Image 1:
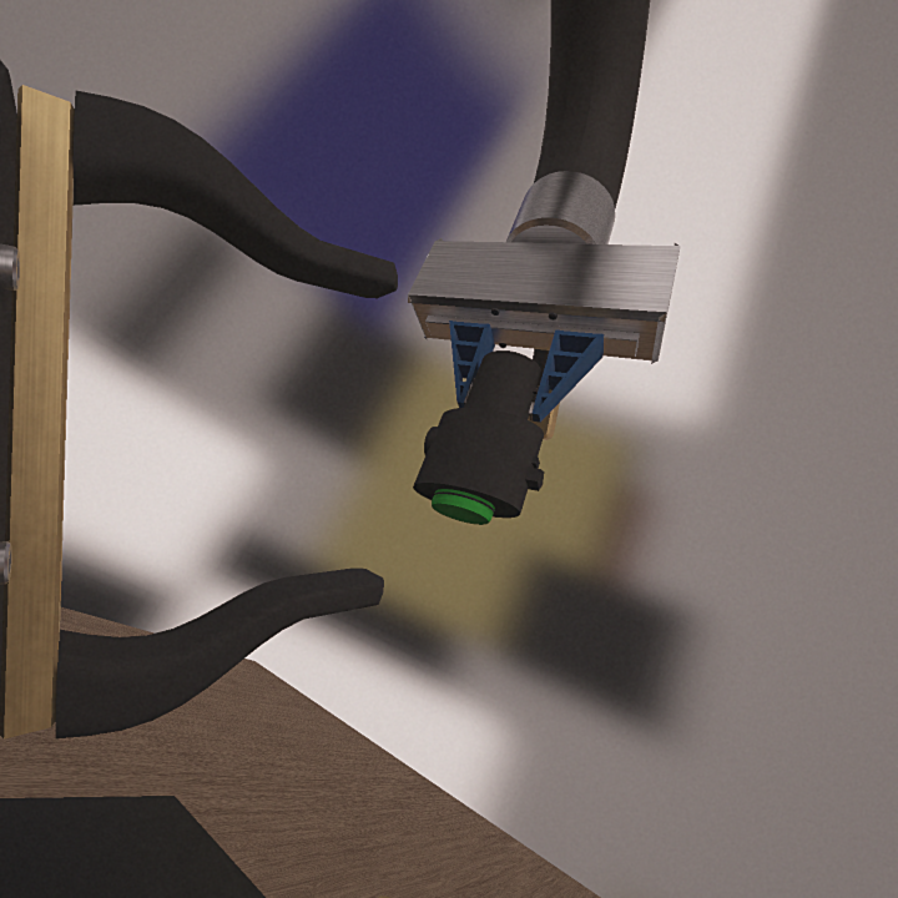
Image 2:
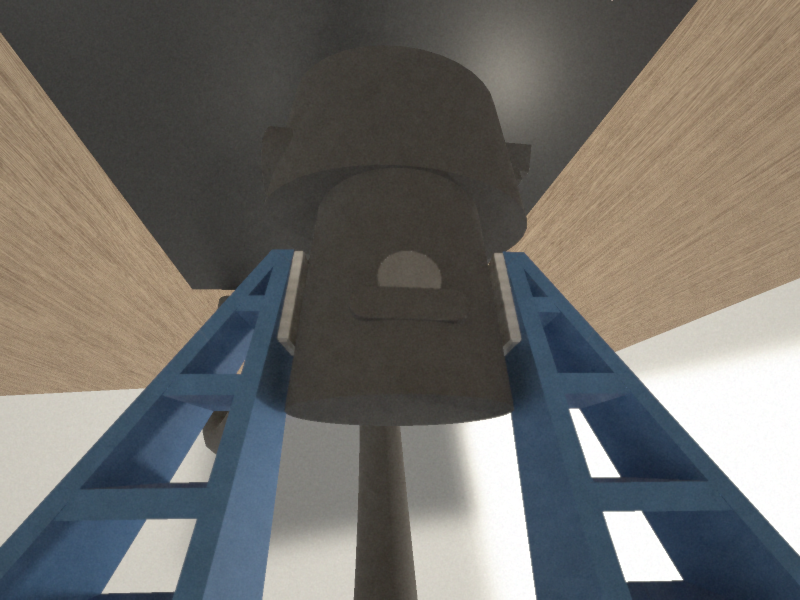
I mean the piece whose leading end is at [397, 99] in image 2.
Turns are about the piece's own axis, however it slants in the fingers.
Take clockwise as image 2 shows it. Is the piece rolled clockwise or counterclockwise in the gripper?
Clockwise

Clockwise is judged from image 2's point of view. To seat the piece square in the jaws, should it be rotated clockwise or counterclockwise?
Counterclockwise

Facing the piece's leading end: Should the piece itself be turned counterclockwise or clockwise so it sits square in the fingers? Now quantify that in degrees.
Clockwise, 4 degrees
